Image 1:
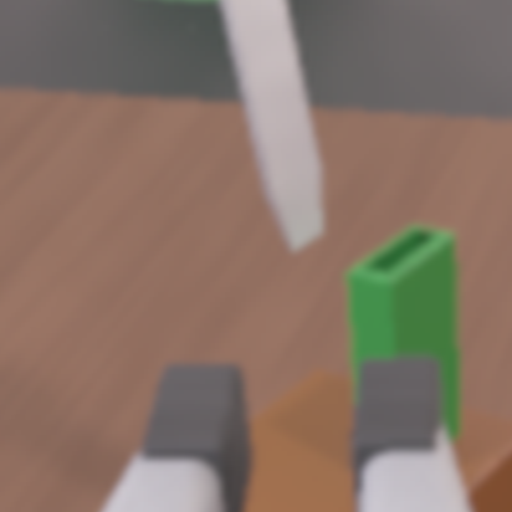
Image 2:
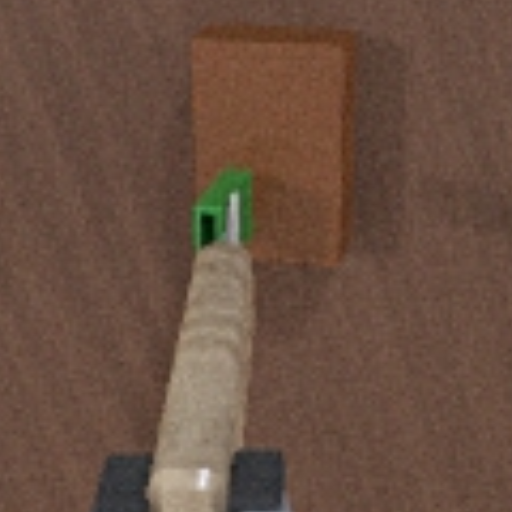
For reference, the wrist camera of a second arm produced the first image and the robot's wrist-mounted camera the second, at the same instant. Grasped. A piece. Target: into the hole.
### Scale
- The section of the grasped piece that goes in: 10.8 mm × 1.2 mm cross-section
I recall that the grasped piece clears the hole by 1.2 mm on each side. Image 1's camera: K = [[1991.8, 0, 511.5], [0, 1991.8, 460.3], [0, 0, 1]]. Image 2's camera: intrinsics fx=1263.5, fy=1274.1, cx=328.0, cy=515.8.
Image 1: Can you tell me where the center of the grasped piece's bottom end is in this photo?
(306, 241)
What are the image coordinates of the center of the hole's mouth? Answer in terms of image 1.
(402, 250)
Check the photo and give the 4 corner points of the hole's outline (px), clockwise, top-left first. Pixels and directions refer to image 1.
(362, 267), (416, 229), (440, 234), (386, 273)
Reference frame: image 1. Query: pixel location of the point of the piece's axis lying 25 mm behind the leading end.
(264, 48)
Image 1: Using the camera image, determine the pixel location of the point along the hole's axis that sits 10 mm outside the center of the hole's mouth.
(398, 179)
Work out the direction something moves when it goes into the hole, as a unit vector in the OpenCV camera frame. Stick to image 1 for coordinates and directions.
[0.01, 0.86, 0.52]
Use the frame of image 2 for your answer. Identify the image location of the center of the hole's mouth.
(208, 242)
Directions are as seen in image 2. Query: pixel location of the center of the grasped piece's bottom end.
(237, 207)
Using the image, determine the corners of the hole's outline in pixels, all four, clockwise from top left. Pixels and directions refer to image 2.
(200, 213), (215, 214), (217, 270), (202, 269)
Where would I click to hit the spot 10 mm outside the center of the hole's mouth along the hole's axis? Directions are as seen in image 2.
(197, 256)
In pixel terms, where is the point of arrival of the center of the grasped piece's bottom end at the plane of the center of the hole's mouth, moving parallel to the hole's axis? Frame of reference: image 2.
(241, 202)
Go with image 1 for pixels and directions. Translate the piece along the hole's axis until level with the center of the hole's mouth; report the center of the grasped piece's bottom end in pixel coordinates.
(308, 268)
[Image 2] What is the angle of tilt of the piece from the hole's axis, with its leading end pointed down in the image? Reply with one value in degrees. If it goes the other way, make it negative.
-1
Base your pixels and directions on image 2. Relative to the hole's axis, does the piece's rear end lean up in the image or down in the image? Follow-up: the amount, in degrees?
down, 1 degree
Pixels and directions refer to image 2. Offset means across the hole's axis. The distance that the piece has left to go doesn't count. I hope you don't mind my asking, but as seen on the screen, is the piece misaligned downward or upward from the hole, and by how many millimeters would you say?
Upward, 9.8 mm
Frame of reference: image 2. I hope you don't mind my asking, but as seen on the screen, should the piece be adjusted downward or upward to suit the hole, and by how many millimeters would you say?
Downward, 9.8 mm
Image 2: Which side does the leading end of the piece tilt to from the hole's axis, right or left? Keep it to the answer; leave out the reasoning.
left
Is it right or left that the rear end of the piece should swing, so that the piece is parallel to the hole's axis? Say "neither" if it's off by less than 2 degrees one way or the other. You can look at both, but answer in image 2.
left
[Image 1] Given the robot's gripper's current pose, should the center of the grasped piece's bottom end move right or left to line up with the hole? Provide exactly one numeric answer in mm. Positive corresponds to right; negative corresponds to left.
12.1
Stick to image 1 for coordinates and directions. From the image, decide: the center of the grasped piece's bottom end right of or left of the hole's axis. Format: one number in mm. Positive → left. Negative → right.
12.1
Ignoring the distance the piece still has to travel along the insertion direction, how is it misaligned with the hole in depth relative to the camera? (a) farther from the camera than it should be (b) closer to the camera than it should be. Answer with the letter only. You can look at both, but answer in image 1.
b
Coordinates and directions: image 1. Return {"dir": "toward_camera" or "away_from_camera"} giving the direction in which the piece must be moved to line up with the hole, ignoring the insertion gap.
{"dir": "away_from_camera"}
